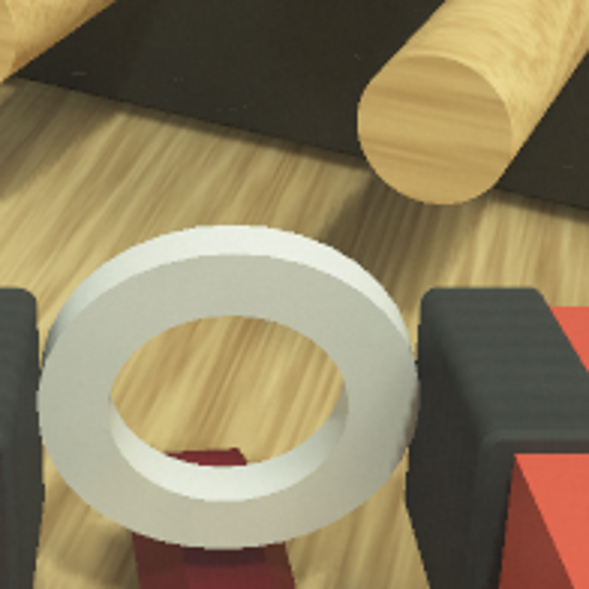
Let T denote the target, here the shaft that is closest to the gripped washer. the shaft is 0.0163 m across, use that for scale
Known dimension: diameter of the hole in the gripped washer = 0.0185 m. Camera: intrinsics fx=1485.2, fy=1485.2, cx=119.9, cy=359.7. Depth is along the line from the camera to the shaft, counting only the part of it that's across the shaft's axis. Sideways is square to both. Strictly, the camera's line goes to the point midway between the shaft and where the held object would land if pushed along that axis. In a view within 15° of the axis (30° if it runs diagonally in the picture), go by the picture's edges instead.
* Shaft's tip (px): (433, 131)
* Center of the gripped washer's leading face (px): (225, 379)
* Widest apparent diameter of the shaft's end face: 161 px
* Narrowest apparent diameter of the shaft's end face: 142 px
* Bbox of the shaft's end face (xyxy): [357, 55, 512, 203]
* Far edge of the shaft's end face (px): (389, 185)
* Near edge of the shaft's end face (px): (479, 74)
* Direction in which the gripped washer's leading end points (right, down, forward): [0.02, -0.61, 0.79]
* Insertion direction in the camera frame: [0.48, -0.51, 0.71]
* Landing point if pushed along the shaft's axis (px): (425, 134)
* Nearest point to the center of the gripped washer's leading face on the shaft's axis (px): (234, 376)
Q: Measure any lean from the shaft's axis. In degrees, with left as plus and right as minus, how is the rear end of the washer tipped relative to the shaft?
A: -25°
